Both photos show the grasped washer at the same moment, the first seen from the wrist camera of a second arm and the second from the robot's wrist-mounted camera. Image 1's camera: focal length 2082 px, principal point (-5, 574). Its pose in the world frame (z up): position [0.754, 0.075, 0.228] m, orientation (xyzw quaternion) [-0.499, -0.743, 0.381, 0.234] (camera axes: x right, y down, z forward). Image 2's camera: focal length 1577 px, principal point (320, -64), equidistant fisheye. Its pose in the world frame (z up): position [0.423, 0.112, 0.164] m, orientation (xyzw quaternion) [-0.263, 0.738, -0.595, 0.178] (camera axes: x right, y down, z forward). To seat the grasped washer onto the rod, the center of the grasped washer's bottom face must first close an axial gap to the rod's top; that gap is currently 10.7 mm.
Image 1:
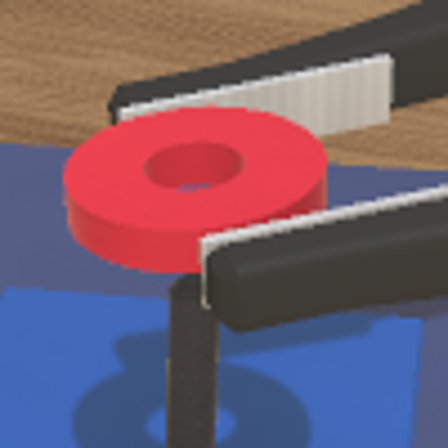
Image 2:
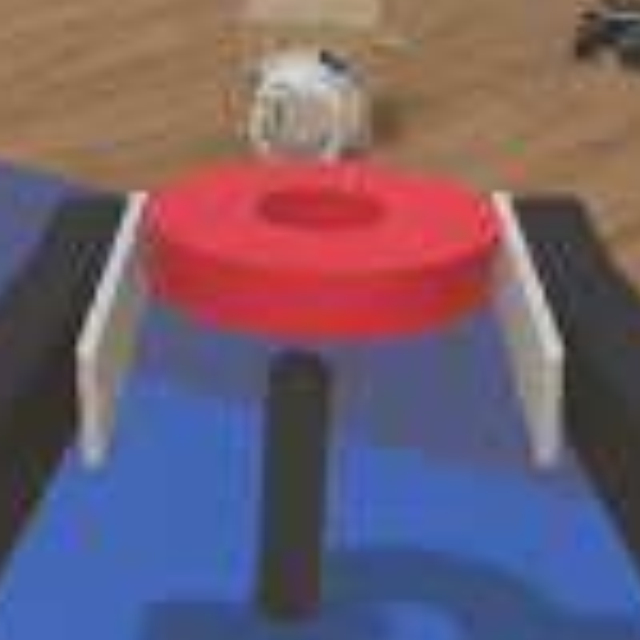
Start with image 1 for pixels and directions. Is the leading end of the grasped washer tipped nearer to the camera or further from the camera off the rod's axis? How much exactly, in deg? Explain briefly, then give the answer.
If it were straight, the grasped washer would be seen about 63° from end-on
It's seen about 61° from end-on
Its upper end leans 63 - 61 = 2° nearer to the camera, so its leading end points further from the camera
Final answer: Further, 2°
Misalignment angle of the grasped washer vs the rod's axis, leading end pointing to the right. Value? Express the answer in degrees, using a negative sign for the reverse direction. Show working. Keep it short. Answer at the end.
Leading end at (196, 208)
10 mm back along its center line: (192, 142)
If it were straight, that would be at (198, 141)
The difference has a component of 5.5 px to the left
At about 7.48 px/mm, that's 5.5 / 7.48 = 0.7 mm
Its upper end leans asin(0.7 / 10) = 4° that way, so its leading end points to the right
Final answer: 4
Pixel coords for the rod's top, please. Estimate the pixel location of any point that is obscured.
(194, 282)
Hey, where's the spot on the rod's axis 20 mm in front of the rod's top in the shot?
(198, 150)
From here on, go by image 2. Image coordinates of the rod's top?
(300, 361)
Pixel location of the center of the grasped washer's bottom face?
(318, 271)
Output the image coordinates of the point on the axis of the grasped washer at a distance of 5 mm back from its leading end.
(320, 224)
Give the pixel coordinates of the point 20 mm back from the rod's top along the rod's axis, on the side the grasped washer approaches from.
(309, 183)
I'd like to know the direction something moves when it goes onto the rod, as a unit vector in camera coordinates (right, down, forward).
[-0.05, 0.97, 0.23]
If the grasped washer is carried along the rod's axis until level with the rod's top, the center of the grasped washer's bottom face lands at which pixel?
(313, 363)
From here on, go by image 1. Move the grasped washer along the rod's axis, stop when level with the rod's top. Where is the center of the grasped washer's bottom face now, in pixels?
(194, 277)
